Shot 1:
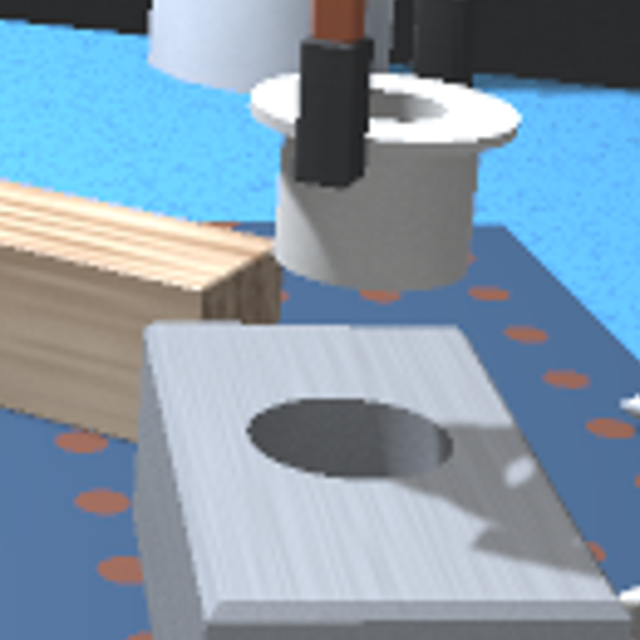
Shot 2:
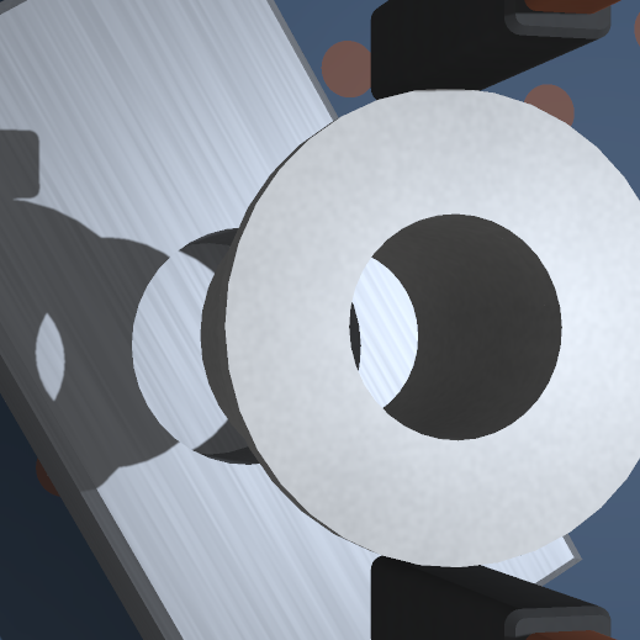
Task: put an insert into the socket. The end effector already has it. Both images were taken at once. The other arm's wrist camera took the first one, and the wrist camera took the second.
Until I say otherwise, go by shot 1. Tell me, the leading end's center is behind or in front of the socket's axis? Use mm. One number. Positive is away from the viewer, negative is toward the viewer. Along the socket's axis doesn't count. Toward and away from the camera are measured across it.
-0.6
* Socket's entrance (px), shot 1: (350, 437)
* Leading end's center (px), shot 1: (371, 259)
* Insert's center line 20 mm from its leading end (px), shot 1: (383, 128)
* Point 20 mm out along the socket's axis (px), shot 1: (361, 313)
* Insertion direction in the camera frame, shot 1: [-0.09, 0.95, 0.31]
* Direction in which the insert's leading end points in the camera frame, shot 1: [-0.09, 0.95, 0.30]
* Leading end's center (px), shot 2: (334, 335)
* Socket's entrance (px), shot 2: (248, 345)
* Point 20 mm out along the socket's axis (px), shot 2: (308, 341)
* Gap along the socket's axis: 28.9 mm
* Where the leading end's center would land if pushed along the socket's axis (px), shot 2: (242, 343)
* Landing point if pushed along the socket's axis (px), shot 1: (354, 439)
